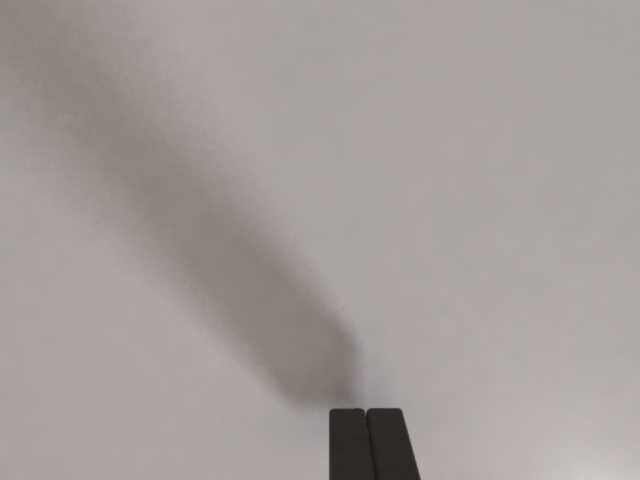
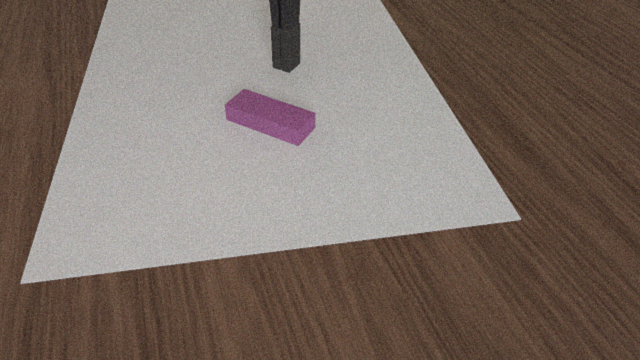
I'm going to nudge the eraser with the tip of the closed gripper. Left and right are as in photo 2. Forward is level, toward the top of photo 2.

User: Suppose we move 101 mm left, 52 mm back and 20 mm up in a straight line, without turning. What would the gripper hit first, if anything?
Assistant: Nothing
